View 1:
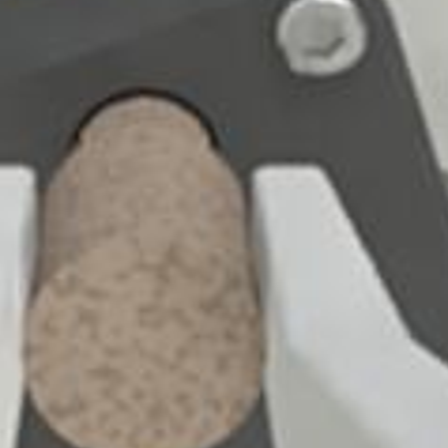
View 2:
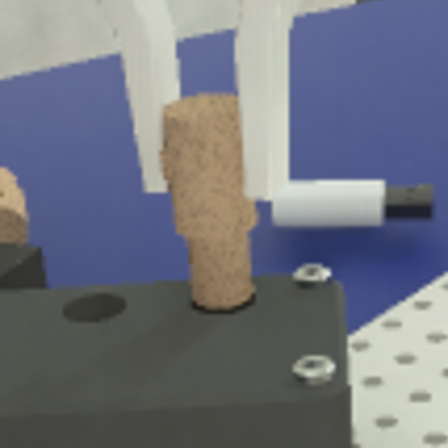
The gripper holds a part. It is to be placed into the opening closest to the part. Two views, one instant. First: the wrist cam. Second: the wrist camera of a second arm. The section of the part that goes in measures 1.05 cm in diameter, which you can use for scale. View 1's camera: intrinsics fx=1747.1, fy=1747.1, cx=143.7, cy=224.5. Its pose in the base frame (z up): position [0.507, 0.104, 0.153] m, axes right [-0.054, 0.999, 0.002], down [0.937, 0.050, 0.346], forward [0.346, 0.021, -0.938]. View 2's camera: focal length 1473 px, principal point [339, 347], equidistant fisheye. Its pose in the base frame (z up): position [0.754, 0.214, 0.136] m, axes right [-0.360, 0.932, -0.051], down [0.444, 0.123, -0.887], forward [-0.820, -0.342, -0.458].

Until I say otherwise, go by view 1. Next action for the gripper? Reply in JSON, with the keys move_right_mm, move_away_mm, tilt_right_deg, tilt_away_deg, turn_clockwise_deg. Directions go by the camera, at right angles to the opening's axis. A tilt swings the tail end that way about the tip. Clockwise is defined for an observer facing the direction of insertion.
{"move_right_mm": 0.0, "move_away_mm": 0.2, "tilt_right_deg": 0, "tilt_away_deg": 0, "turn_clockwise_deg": 0}
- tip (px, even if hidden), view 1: [144, 163]
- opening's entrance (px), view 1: [144, 162]
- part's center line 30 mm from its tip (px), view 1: [144, 323]
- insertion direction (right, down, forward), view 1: [0.00, -0.35, 0.94]
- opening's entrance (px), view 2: [223, 300]
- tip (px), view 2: [222, 295]
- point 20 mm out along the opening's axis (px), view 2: [213, 192]
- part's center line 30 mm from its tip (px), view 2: [207, 132]
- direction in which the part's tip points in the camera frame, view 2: [0.05, 0.89, 0.46]
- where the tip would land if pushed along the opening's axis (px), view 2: [223, 299]
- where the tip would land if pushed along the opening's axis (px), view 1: [144, 160]
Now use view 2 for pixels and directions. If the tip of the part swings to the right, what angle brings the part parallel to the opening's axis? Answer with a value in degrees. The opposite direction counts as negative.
0
